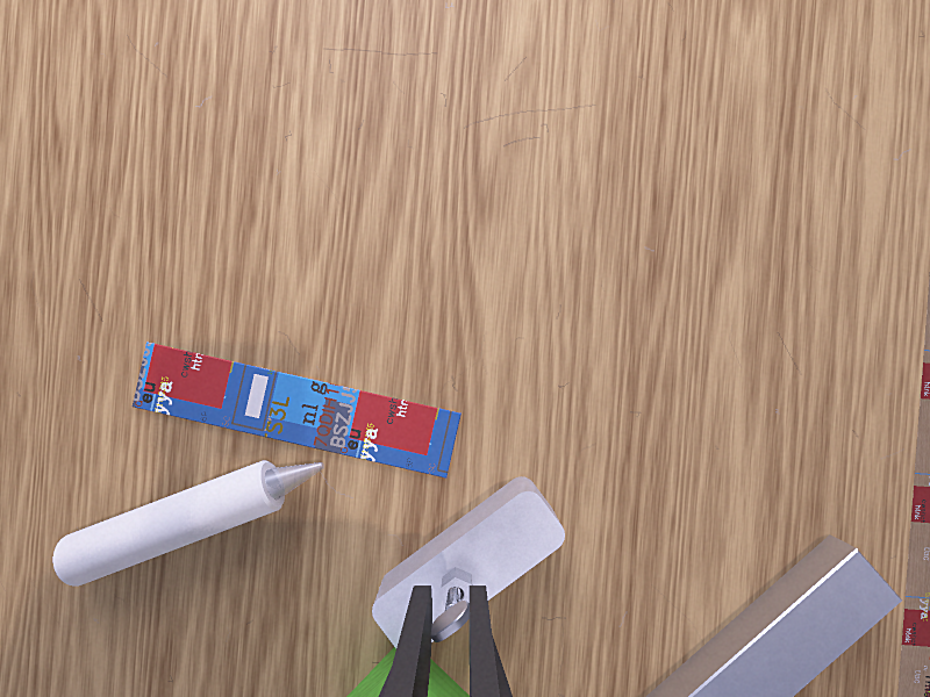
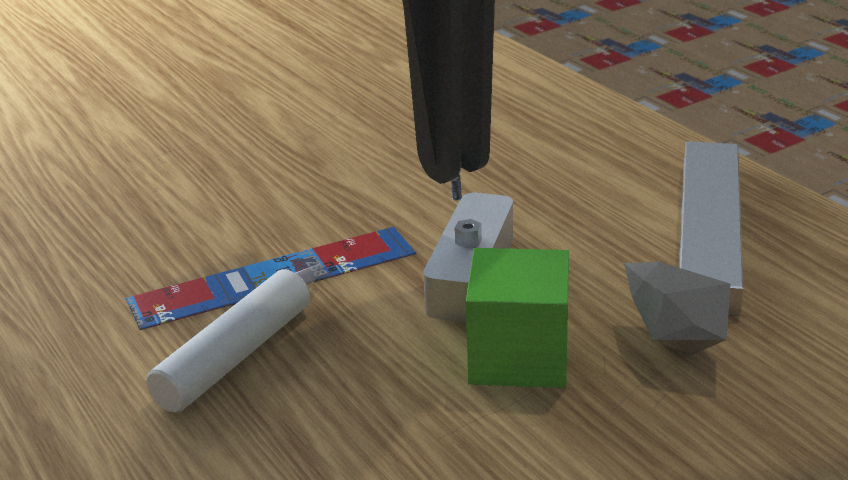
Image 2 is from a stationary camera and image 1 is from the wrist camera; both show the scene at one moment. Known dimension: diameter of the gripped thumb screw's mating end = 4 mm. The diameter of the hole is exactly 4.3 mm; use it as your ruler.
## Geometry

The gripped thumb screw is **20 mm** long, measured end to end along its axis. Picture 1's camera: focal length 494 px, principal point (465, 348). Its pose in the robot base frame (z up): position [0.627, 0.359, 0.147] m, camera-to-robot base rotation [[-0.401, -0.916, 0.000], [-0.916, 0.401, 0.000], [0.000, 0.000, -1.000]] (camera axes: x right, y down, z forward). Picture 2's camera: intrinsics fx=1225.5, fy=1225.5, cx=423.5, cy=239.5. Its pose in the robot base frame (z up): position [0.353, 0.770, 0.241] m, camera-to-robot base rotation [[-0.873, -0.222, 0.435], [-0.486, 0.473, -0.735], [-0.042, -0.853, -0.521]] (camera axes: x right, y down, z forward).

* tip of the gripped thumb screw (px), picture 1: (454, 592)
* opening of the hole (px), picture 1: (457, 594)
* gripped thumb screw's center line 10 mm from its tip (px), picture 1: (451, 610)
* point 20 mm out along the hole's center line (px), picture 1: (456, 629)
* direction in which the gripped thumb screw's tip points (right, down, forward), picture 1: [0.05, -0.02, 1.00]
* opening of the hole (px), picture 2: (468, 225)
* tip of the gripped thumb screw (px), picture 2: (456, 198)
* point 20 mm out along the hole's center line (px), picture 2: (466, 182)
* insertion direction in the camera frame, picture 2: [0.04, 0.85, 0.52]
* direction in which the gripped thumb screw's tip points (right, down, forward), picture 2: [0.07, 0.83, 0.56]
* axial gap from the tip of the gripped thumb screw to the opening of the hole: 1.06 cm
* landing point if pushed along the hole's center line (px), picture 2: (457, 220)
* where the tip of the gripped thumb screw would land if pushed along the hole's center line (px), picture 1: (455, 576)

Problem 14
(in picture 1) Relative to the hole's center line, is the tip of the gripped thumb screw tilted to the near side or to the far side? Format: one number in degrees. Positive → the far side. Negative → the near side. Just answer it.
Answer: -1

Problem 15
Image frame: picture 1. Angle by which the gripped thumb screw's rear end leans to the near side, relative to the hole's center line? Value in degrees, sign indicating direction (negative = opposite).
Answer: -1

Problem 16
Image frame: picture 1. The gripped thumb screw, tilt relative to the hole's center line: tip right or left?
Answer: right

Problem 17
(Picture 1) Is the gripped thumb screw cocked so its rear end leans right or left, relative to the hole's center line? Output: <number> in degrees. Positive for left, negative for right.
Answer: 3

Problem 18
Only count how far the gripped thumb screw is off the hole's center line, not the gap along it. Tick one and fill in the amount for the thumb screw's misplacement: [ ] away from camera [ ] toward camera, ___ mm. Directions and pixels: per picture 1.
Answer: Toward camera, 5.9 mm

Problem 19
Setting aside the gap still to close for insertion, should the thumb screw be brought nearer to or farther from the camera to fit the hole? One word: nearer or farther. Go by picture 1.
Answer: farther
